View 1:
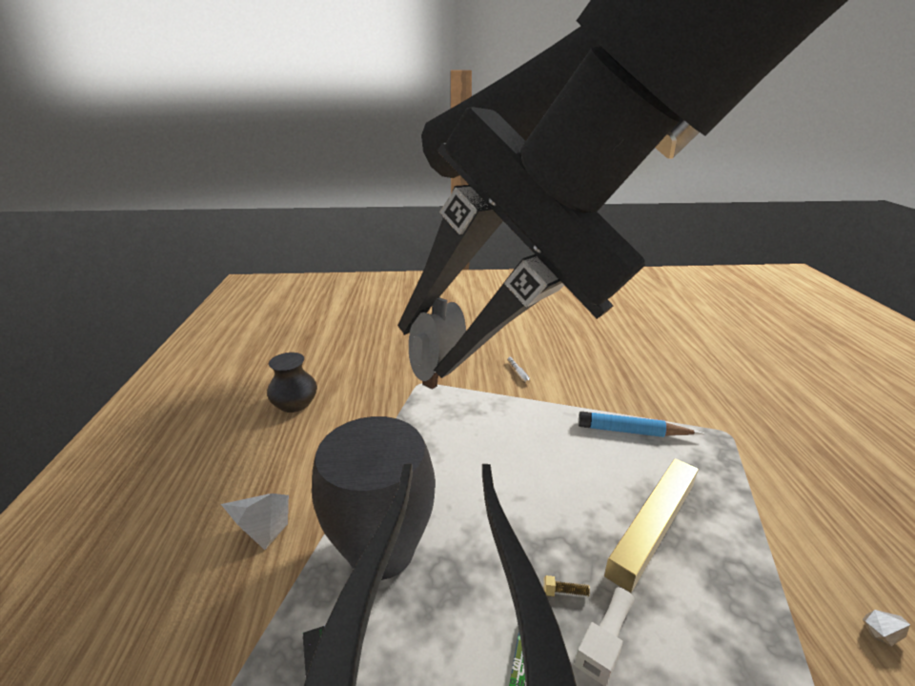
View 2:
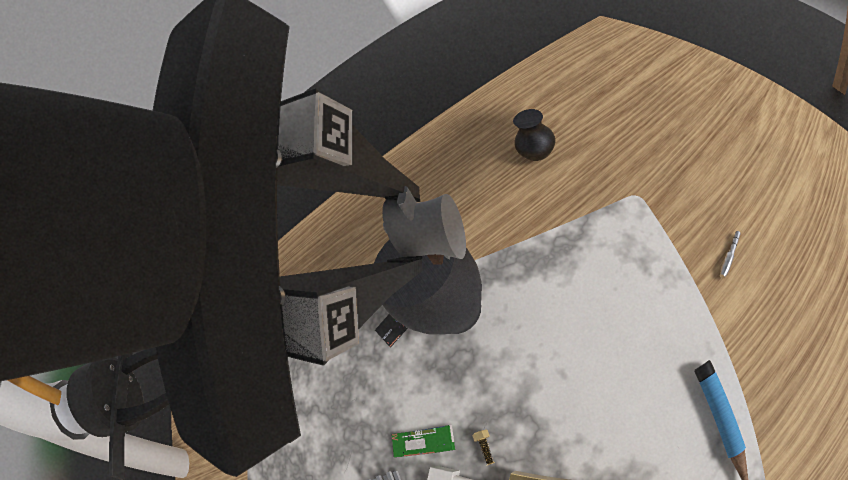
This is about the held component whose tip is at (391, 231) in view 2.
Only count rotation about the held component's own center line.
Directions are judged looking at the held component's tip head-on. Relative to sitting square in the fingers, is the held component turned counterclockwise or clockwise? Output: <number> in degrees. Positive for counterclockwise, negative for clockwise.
31
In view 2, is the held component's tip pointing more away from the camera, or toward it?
Away
